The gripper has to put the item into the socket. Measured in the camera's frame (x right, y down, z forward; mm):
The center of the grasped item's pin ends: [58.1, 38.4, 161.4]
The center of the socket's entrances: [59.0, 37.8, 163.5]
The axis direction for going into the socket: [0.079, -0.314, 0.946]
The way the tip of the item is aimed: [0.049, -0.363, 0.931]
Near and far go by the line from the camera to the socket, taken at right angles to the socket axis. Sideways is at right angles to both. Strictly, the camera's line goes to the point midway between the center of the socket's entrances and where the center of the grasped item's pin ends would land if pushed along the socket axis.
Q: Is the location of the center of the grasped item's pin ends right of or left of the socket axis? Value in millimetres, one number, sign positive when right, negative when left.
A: -1

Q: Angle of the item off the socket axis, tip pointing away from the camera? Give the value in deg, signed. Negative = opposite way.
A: -3

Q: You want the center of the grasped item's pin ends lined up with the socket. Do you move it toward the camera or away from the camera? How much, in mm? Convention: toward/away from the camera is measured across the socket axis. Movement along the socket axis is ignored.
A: 0 mm
